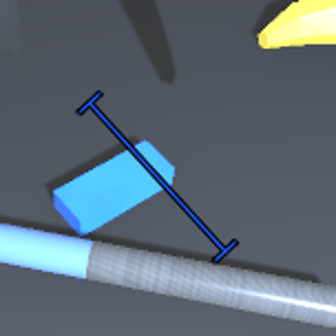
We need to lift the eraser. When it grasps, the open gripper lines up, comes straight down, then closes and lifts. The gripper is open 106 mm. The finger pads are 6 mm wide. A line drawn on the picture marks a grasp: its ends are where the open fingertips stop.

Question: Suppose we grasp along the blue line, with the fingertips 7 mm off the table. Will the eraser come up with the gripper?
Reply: Yes.
